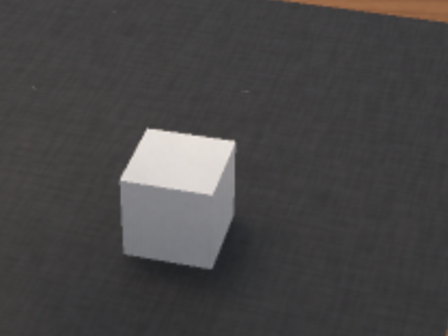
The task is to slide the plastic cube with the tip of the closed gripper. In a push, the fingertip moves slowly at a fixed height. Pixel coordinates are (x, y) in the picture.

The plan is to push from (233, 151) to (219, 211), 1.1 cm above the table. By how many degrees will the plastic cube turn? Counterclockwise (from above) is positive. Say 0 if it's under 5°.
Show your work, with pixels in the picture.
In the picture, it goes mostly down.
The center of mass is at (179, 198). Projected to the push's height, it's at (179, 215).
The push's line passes right of the center of mass.
Pushing down, right of the center of mass, turns it clockwise.
Answer: -34
